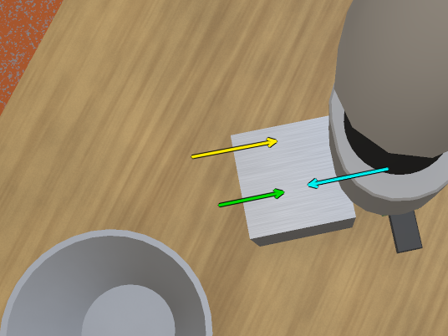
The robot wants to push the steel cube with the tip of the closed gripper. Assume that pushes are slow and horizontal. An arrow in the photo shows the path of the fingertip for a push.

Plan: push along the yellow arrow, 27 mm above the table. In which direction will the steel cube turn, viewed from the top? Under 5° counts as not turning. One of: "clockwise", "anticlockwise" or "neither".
clockwise
